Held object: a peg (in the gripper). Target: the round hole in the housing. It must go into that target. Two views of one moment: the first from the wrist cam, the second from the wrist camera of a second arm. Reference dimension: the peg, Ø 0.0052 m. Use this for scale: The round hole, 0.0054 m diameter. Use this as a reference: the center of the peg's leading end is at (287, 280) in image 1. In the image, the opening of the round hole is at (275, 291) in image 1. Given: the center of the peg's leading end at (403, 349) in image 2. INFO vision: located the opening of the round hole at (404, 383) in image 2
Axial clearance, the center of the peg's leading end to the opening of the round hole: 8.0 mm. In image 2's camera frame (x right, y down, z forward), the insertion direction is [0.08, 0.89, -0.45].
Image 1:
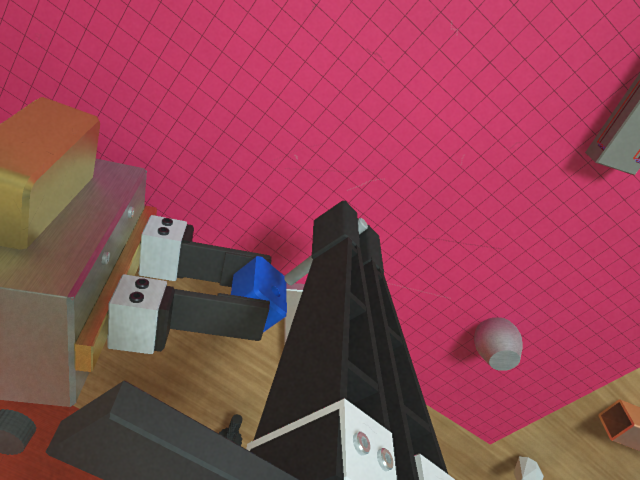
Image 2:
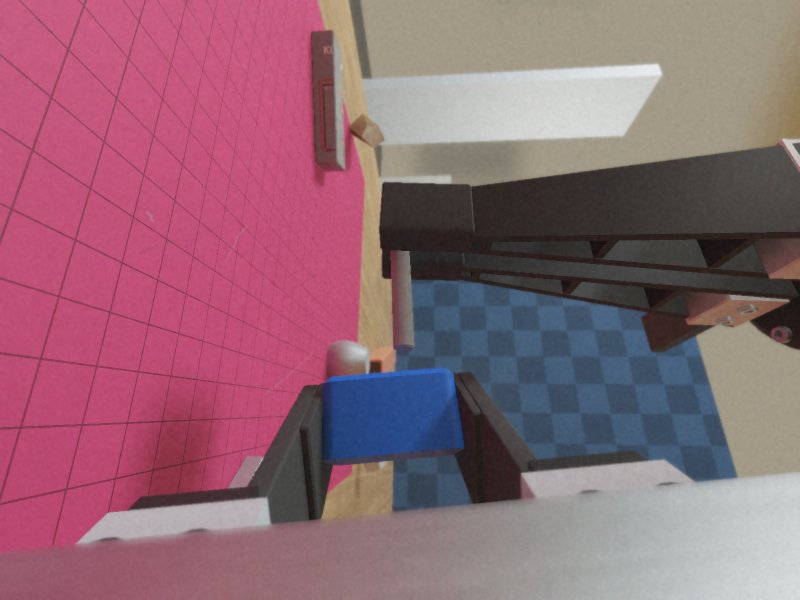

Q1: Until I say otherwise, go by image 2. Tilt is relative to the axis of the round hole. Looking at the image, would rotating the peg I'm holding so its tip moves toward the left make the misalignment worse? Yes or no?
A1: Yes

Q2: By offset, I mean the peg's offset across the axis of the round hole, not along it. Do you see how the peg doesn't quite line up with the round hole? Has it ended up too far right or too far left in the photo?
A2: It's ended up too far right.

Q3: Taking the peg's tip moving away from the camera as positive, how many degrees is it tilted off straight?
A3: 2°

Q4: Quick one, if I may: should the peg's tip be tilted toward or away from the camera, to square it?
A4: Toward

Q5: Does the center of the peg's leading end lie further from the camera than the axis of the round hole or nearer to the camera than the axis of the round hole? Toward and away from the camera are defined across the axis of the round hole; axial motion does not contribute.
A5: Nearer
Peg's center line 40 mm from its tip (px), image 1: (359, 226)
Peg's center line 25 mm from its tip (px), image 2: (400, 260)
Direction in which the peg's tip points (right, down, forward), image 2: [0.03, 0.91, -0.41]
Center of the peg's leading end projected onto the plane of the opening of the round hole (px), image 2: (407, 381)
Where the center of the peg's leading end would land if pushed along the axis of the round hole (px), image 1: (274, 290)

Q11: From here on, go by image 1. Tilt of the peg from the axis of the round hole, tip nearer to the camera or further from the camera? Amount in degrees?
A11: Further, 4°

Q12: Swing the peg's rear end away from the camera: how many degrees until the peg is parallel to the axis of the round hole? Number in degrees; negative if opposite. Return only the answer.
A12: +4
